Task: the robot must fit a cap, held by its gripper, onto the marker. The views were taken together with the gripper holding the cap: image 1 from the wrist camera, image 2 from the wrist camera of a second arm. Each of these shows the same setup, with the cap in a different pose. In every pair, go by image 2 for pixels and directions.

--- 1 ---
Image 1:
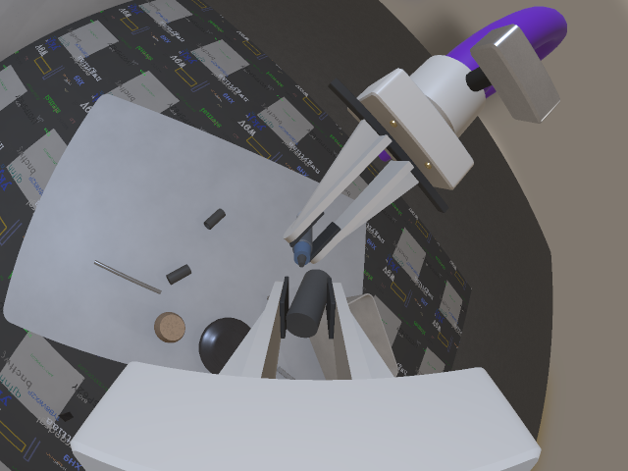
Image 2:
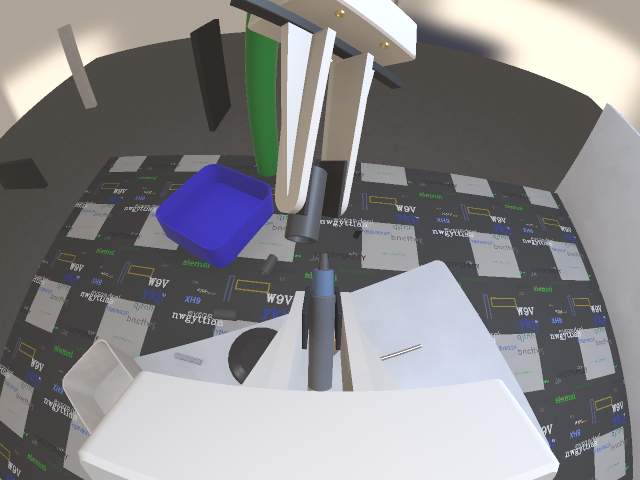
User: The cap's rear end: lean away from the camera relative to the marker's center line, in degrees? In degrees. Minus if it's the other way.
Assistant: 13

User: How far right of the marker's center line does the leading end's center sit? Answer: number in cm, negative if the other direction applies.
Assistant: -1.12

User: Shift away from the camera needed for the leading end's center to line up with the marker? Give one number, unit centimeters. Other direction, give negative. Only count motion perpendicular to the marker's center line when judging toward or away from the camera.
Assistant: 0.12

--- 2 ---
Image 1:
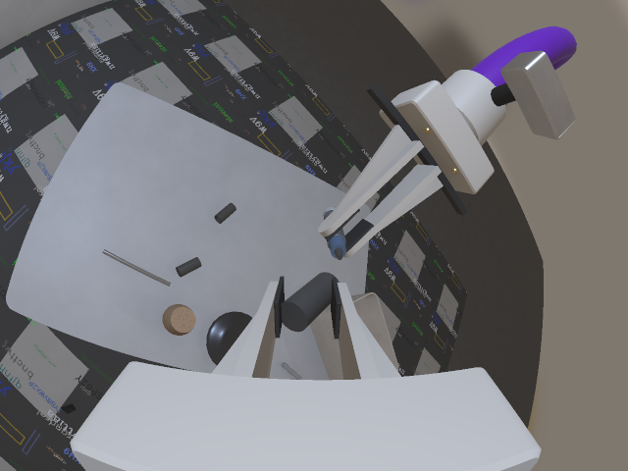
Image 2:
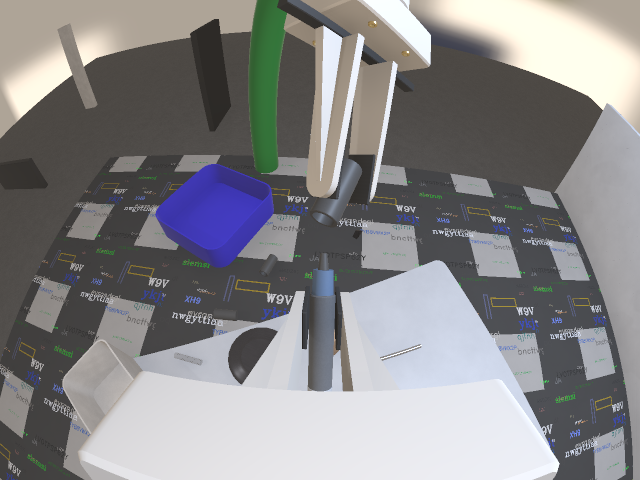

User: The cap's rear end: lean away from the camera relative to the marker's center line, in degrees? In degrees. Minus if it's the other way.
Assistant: 21

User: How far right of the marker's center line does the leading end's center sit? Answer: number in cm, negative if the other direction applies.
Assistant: -0.08

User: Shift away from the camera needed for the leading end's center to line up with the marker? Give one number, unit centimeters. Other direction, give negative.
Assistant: -1.15

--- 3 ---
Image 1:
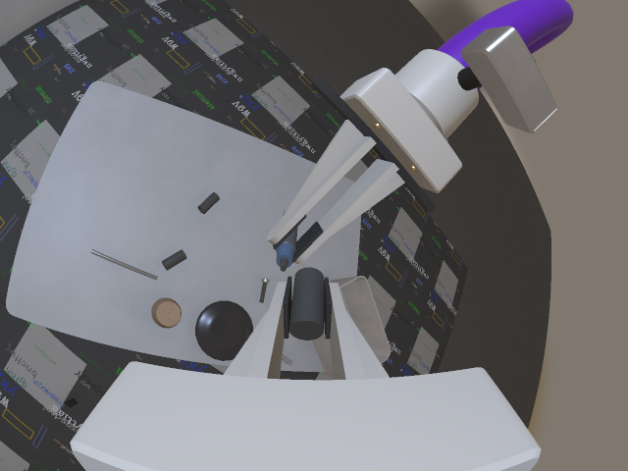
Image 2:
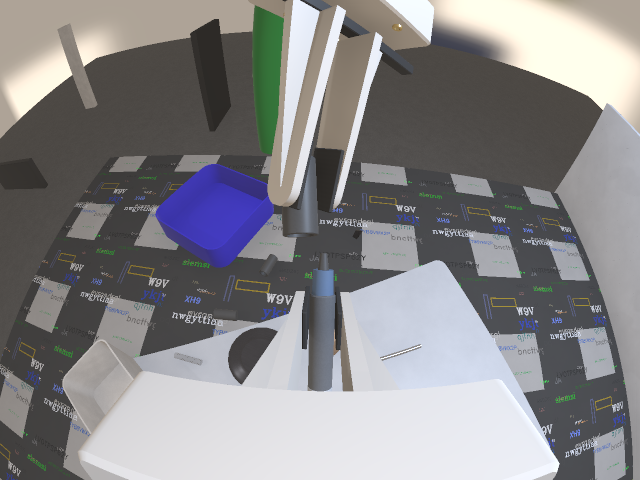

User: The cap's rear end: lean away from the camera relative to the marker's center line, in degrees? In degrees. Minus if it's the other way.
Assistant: 7

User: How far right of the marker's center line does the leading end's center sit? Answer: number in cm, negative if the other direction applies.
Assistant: -1.10

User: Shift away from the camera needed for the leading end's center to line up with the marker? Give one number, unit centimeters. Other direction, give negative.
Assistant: 1.05
